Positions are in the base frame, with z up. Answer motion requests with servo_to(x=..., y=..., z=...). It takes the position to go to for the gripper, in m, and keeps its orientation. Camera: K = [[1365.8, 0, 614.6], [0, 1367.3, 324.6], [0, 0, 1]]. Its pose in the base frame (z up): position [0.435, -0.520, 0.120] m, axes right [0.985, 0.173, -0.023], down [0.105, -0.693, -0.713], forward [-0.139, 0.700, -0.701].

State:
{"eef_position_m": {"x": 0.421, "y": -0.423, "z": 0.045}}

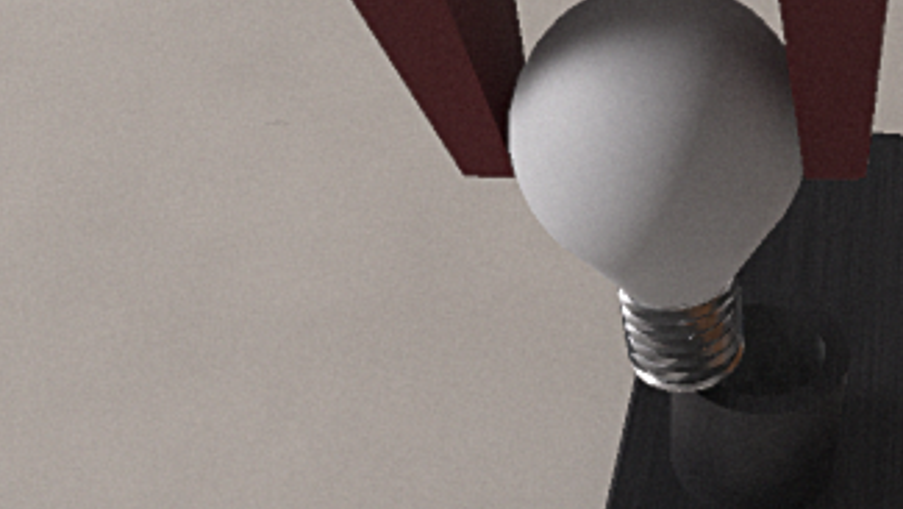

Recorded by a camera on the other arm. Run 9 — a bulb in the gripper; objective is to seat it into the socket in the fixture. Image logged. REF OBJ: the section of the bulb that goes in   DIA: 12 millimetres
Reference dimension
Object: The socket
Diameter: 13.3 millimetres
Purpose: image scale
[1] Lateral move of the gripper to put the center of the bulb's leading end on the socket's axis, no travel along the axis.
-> servo_to(x=0.428, y=-0.420, z=0.045)
